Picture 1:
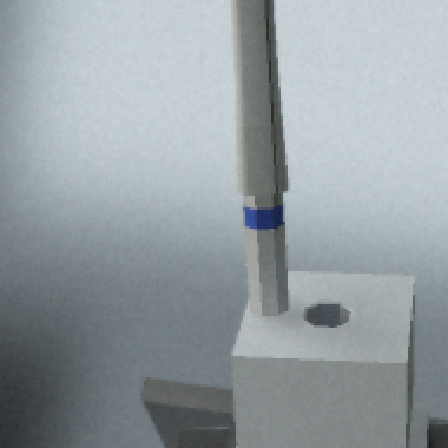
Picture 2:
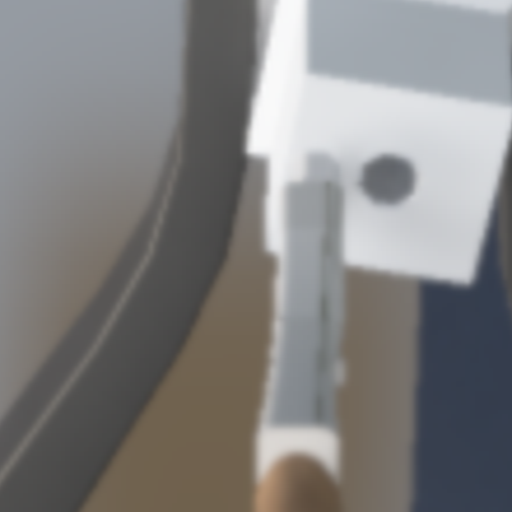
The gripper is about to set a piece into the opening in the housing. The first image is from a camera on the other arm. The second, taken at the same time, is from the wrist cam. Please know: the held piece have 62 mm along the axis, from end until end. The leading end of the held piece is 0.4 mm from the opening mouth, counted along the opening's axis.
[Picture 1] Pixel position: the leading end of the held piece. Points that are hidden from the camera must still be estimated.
[269, 308]

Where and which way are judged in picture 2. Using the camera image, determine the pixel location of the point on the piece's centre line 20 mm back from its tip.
[308, 311]

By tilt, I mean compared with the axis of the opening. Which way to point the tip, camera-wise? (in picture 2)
Toward the camera.

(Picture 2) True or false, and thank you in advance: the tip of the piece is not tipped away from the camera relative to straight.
False

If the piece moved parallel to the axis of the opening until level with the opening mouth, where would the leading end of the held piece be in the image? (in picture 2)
[315, 169]

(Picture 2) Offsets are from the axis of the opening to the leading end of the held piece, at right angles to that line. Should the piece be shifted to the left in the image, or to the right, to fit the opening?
It should be shifted to the right.

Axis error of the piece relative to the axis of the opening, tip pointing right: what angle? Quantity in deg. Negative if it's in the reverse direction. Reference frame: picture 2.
0.7

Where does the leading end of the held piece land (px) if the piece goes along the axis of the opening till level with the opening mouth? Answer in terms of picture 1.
[269, 311]

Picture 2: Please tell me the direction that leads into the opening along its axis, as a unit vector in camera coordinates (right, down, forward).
[0.00, -0.53, 0.84]

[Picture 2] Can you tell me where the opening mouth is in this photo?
[389, 181]

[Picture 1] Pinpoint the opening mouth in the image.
[327, 313]

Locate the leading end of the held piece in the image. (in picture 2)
[315, 172]

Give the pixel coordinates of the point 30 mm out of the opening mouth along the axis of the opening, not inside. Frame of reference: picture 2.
[397, 455]

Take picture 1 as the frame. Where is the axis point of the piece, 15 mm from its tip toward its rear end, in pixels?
[259, 143]

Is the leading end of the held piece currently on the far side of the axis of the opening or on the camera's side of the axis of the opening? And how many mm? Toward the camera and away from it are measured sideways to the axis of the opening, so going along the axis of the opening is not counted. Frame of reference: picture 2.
camera's side, 1.0 mm
